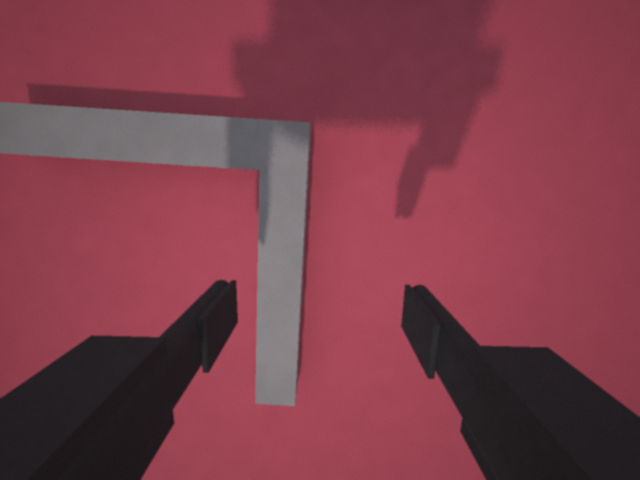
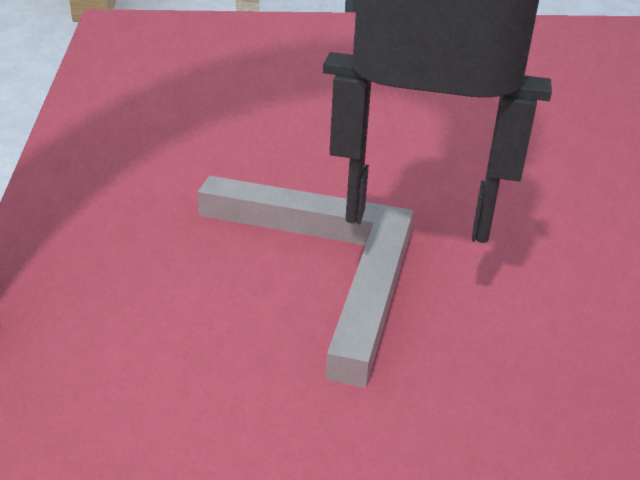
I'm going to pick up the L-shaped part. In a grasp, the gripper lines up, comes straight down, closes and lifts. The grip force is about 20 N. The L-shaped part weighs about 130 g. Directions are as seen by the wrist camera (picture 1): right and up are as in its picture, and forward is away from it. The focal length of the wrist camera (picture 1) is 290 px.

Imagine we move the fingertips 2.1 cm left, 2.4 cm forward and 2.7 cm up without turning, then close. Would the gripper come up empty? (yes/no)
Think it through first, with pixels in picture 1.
Open fingertips: (209, 236) and (346, 239)
Their height above the table: 3.1 cm
Way in: clear.
Between the pads: nothing. They close 1.0 cm short of it.
Answer: yes

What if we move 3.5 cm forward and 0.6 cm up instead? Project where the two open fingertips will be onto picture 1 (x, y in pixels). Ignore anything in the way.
(256, 275) and (383, 278)

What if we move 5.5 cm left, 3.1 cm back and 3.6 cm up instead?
(29, 206) and (251, 211)

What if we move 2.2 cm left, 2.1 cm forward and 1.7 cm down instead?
(205, 327) and (344, 330)
